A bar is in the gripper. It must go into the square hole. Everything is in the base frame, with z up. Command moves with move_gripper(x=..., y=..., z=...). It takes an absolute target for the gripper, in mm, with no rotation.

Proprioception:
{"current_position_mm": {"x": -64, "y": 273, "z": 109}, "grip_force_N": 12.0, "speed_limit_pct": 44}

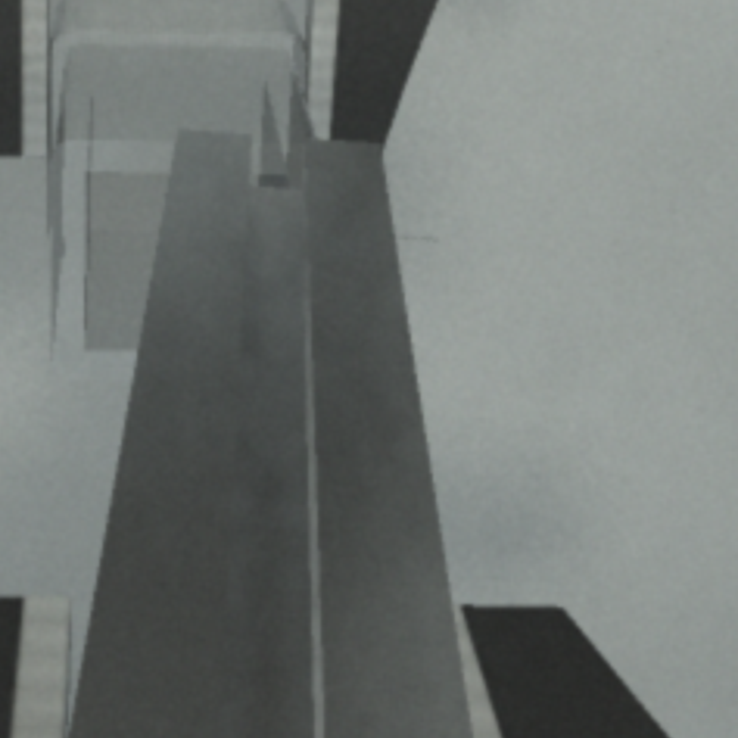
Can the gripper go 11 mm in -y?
move_gripper(x=-64, y=262, z=109)
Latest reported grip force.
12.0 N
